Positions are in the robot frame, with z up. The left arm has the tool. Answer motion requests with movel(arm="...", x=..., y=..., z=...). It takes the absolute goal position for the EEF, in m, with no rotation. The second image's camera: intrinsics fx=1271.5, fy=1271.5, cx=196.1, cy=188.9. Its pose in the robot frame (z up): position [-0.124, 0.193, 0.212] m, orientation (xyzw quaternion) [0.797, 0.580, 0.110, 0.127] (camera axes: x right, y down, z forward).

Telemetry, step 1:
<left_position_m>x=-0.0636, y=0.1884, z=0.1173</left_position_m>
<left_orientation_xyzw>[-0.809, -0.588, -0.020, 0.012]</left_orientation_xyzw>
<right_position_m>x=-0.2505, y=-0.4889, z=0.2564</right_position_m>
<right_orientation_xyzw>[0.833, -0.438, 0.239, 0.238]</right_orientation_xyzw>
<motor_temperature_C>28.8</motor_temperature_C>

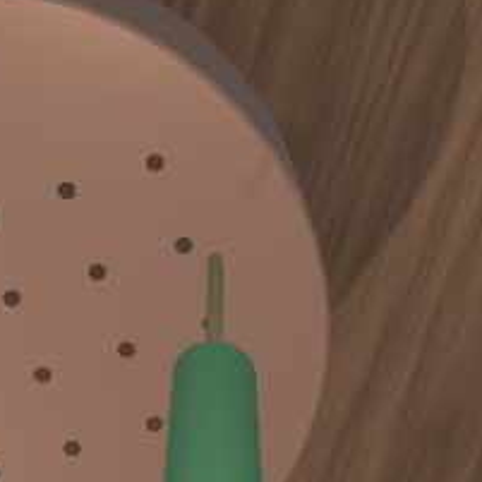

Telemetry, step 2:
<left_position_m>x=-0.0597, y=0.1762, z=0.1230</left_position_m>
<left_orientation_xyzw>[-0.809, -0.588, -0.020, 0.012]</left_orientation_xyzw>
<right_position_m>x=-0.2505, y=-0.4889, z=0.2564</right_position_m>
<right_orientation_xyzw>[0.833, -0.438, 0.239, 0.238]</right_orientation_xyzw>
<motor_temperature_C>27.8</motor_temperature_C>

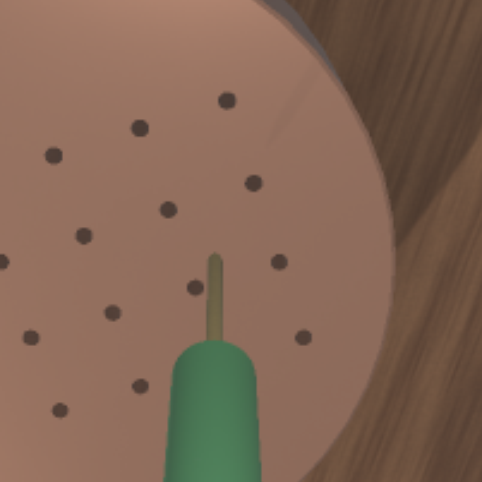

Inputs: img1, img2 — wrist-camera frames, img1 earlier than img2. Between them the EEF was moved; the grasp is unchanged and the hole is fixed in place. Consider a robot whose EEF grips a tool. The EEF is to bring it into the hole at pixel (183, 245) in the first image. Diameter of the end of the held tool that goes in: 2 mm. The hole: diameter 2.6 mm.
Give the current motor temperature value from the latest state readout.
27.8 C
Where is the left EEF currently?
x=-0.0597, y=0.1762, z=0.1230
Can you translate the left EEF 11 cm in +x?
movel(arm="left", x=0.0503, y=0.1762, z=0.1230)
